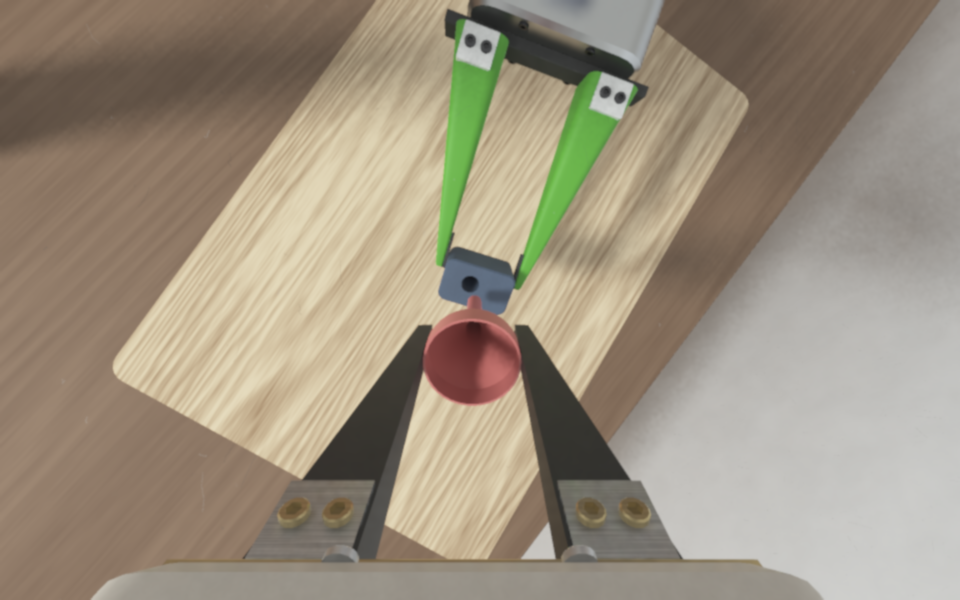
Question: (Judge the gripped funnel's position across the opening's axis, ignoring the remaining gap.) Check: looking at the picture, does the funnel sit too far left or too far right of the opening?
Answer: Too far right
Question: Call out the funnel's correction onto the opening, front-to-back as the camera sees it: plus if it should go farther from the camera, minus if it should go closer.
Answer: -6 mm
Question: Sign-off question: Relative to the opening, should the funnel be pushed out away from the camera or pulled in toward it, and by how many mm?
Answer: In toward the camera, 6 mm
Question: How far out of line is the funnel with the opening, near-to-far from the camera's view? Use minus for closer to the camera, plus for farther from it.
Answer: +6 mm
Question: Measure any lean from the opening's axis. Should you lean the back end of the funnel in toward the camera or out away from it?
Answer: away
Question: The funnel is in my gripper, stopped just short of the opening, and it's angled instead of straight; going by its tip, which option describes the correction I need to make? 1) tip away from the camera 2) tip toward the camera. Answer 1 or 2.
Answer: 2
